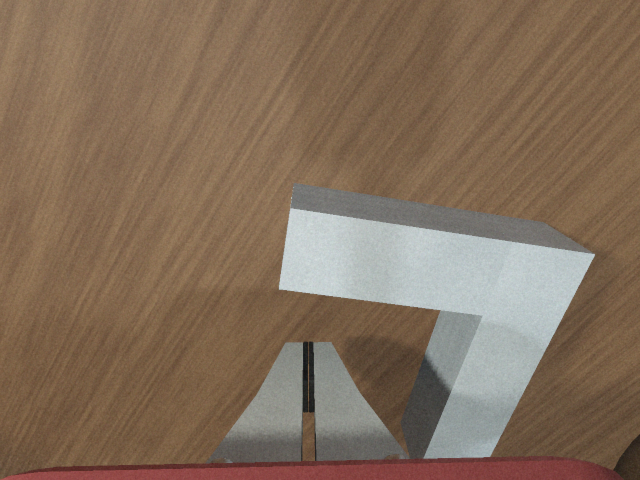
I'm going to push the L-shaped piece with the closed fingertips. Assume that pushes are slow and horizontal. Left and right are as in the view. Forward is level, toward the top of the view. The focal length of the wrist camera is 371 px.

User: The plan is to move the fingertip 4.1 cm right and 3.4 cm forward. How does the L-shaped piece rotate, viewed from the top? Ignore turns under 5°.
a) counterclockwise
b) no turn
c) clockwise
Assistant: c
